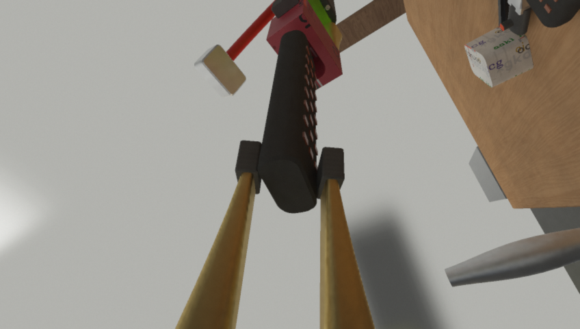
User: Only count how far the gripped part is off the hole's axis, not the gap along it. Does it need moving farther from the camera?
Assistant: Yes.
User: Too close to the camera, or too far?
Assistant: Too close.
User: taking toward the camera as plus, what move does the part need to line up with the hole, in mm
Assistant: -9.9 mm
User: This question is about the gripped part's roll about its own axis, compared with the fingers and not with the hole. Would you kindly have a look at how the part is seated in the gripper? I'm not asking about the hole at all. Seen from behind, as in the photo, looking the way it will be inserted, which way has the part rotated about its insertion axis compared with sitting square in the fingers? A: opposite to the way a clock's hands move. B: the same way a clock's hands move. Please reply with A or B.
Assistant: A
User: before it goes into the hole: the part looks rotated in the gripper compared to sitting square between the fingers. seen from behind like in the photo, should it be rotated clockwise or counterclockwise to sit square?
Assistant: clockwise
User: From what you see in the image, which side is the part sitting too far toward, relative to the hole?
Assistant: The left
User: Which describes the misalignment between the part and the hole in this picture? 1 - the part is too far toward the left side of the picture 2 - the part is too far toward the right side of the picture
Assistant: 1
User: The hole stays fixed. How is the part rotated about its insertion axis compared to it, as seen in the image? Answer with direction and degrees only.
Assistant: clockwise 18 degrees
